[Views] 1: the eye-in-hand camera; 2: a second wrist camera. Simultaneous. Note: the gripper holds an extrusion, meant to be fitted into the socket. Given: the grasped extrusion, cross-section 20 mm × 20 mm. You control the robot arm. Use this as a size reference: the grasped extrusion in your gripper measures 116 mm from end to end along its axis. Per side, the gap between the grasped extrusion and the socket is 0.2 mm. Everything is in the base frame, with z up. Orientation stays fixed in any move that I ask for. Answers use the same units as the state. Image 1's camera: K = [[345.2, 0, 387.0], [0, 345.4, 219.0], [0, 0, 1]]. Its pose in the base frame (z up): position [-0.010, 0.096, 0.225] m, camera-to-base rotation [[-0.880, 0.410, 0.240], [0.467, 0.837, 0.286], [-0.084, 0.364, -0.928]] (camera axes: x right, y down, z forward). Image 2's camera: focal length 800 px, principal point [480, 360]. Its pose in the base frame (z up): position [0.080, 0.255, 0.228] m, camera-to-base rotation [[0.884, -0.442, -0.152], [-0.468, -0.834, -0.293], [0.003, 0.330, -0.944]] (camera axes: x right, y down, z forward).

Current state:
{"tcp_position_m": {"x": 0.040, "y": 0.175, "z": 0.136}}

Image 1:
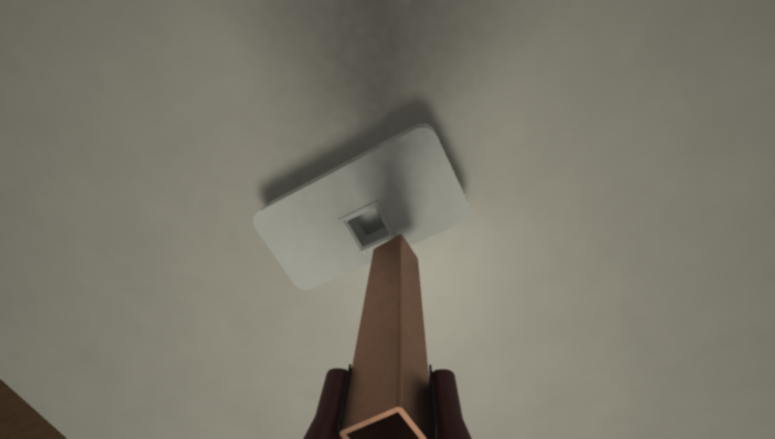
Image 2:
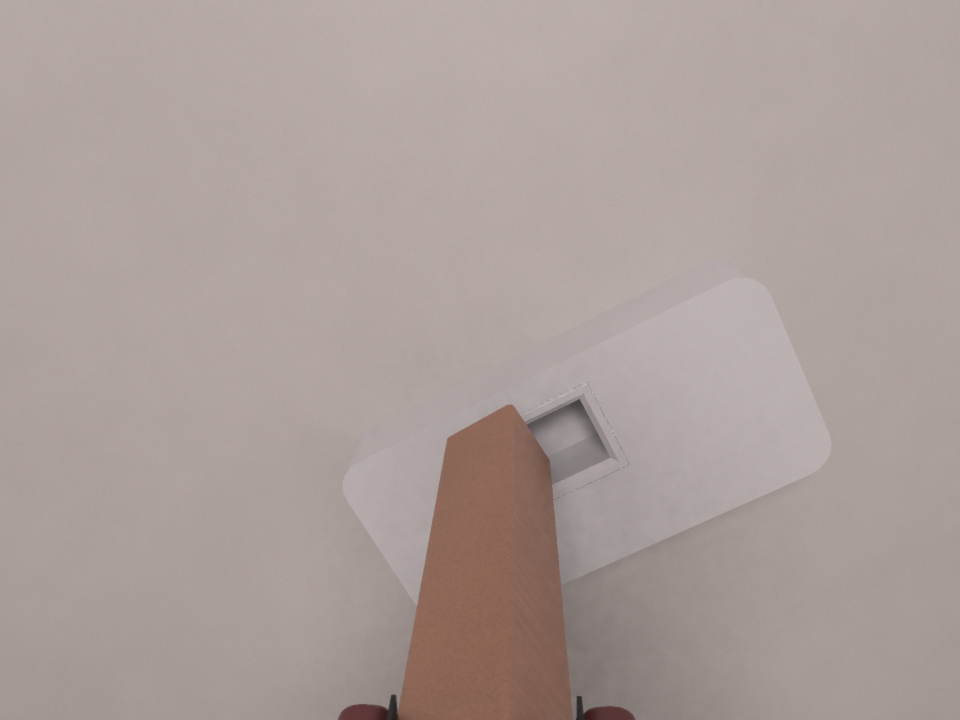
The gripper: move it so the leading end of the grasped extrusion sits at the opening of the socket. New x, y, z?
{"x": 0.053, "y": 0.159, "z": 0.117}

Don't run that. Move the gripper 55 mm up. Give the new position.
{"x": 0.040, "y": 0.175, "z": 0.191}
